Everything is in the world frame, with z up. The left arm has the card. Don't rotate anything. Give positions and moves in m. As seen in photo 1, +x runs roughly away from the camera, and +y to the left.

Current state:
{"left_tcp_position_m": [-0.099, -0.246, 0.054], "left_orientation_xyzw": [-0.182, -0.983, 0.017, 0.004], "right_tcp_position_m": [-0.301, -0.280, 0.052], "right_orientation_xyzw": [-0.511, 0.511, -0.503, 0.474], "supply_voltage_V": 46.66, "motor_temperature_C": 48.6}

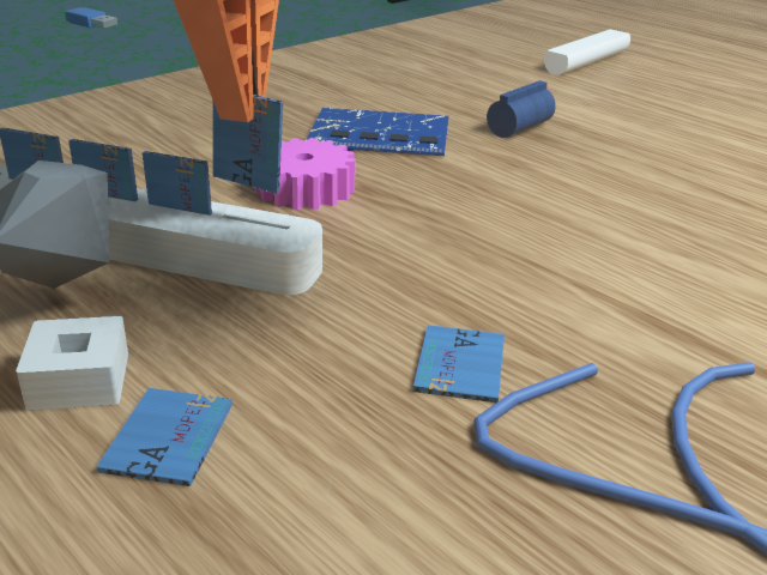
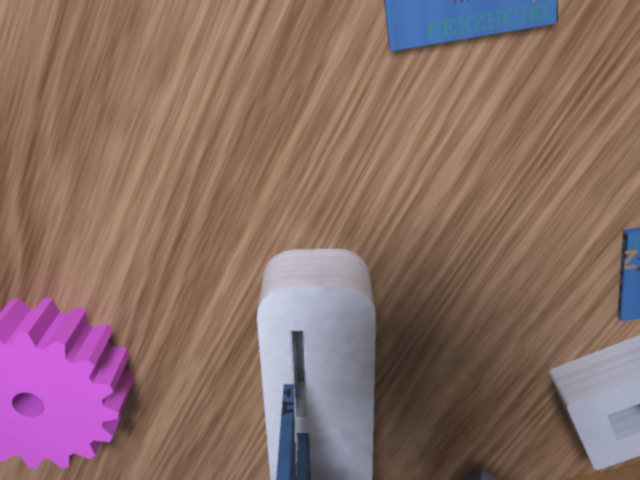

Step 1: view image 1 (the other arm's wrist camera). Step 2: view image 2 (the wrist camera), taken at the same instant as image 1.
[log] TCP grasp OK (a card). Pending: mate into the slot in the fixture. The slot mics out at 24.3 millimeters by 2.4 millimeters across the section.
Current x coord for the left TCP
-0.099
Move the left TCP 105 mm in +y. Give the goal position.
[-0.099, -0.141, 0.054]
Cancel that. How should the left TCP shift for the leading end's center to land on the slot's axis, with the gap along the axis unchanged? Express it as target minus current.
[-0.003, -0.003, 0.000]
